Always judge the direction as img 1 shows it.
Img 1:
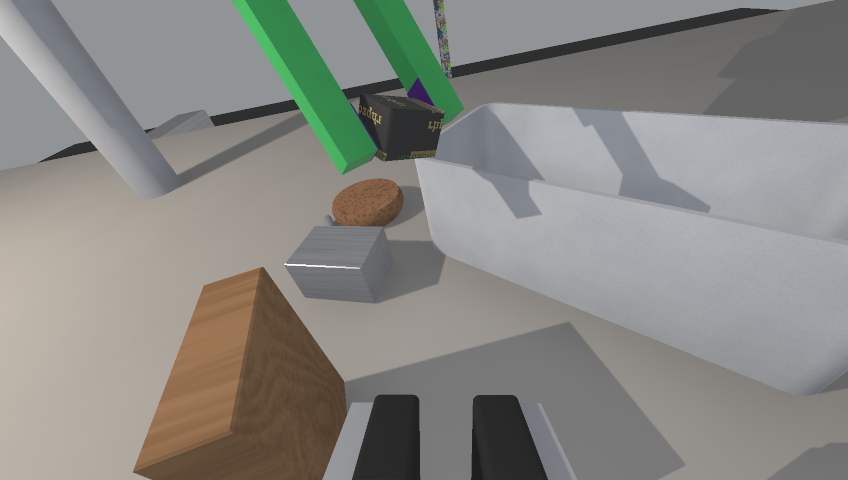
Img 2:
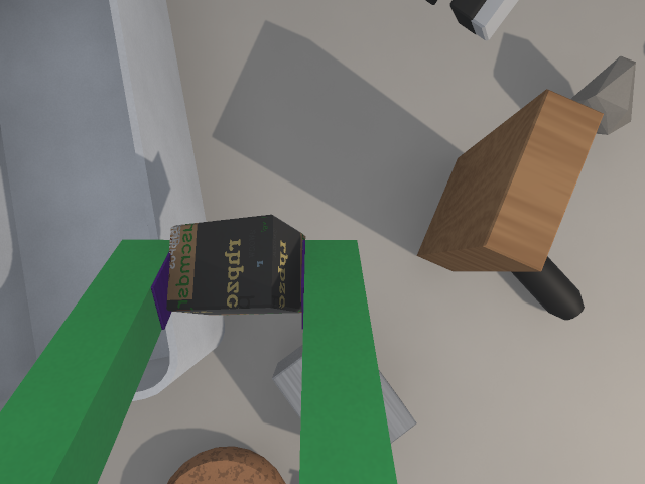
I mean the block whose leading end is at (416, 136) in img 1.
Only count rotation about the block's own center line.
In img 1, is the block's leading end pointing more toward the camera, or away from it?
Toward
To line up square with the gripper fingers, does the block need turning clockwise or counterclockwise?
Counterclockwise
